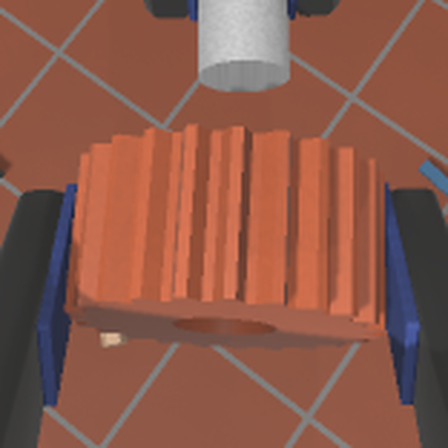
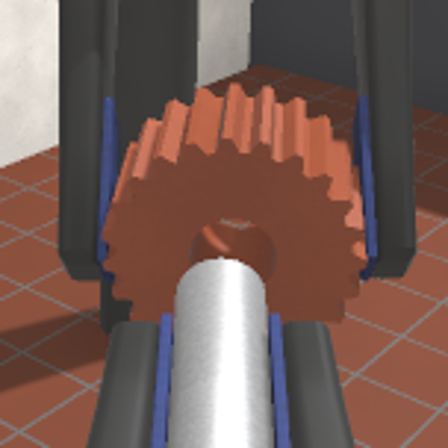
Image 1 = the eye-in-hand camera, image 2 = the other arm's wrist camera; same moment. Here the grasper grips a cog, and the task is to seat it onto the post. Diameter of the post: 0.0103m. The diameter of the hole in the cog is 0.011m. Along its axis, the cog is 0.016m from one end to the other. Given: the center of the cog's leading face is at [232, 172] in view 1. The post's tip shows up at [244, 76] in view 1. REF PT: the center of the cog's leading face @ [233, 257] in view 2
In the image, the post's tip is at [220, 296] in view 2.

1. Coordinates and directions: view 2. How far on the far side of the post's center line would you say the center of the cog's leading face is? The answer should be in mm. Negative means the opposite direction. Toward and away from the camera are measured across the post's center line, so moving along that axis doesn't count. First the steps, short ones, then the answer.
View 2: leading end at [233, 257], post at [220, 296]
View 1: leading end at [232, 172], post at [244, 76]
Let g be the gap along the axis, d the offset away from view 2's camera, and s the offset to the right in view 2
s ≈ 1.5 mm
In view 2 it looks 4.8 mm out along the axis: 0.56 g - 0.83 d + 0.01 s = 4.8
In view 1 it looks 10.4 mm out along the axis: 0.94 g + 0.35 d - 0.01 s = 10.4
Solving: g = 10.6 mm, d = 1.4 mm
Answer: 1.4
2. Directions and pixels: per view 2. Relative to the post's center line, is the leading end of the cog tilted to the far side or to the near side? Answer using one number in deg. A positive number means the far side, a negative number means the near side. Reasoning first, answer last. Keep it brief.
Leading end at [233, 257]
10 mm back along its center line: [237, 216]
If it were straight, that would be at [232, 216]
The difference has a component of 0.0 px to the near side
At about 6.57 px/mm, that's 0.0 / 6.57 = 0.0 mm
Its tail end leans asin(0.0 / 10) = 0° that way
Answer: 0
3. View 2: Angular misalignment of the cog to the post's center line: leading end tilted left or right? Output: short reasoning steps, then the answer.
Leading end at [233, 257]
10 mm back along its center line: [237, 216]
If it were straight, that would be at [232, 216]
The difference has a component of 5.0 px right
At about 7.59 px/mm, that's 5.0 / 7.59 = 0.7 mm
Its tail end leans asin(0.7 / 10) = 4° that way, so its leading end points left
Answer: left
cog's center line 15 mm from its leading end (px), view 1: [224, 314]
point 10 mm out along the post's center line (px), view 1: [245, 163]
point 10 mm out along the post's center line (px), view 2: [220, 250]
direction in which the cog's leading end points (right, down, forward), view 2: [-0.07, 0.44, -0.90]
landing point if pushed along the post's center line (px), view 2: [233, 306]
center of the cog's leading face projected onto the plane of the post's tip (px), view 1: [230, 81]
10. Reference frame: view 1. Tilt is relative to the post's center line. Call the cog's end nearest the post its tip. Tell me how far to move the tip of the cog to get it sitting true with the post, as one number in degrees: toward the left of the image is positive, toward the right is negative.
4°
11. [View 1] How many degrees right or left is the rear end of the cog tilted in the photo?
4° left.
